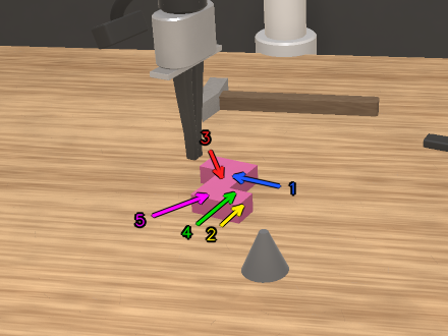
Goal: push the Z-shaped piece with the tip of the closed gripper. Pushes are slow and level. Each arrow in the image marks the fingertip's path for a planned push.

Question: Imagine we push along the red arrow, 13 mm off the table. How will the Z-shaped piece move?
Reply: It slides along with almost no turn.
